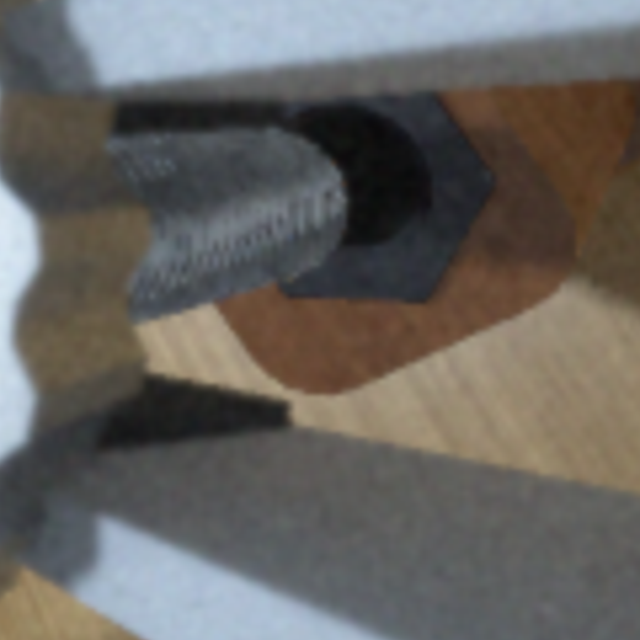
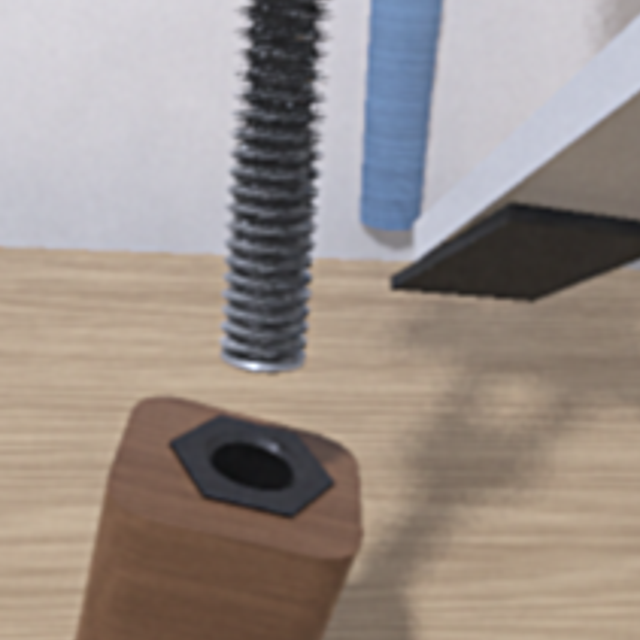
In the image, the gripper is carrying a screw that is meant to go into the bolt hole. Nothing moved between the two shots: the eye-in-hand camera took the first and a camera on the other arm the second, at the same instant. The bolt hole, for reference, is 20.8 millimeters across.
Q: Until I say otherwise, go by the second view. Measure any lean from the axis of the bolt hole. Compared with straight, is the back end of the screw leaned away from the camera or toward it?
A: Away from the camera

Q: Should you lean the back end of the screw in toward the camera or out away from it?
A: toward

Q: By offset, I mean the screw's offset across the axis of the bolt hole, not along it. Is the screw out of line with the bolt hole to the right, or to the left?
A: left

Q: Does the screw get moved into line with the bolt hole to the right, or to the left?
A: right

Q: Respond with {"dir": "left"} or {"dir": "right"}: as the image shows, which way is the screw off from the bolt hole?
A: {"dir": "left"}

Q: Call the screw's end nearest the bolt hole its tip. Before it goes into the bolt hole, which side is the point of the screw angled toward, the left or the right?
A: It's angled toward the right.

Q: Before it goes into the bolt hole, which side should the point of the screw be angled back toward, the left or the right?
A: It should be angled back toward the left.
